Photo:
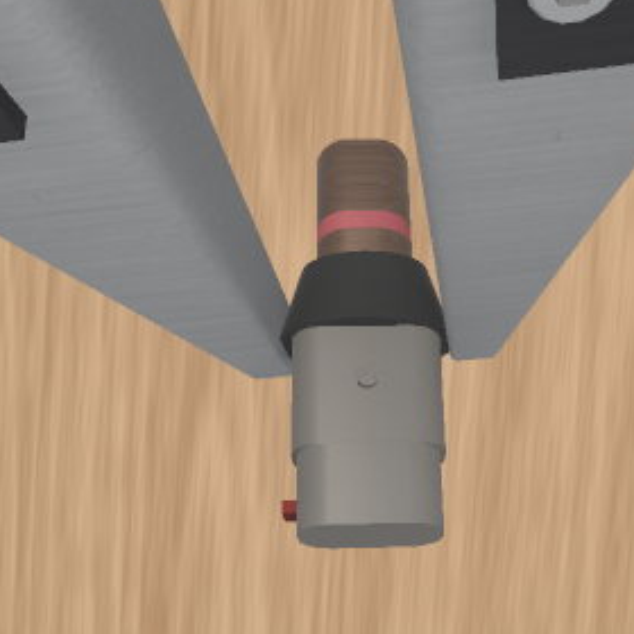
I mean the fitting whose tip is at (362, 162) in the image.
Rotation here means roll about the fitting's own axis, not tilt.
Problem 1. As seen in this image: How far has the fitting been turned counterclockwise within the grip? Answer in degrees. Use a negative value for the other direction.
-9
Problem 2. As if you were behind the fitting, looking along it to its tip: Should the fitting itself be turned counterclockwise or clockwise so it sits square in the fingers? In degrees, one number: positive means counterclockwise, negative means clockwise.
9
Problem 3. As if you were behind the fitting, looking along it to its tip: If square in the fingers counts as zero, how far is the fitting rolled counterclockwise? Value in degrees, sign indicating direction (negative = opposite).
-9
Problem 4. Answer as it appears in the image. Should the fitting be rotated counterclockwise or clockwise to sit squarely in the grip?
Counterclockwise
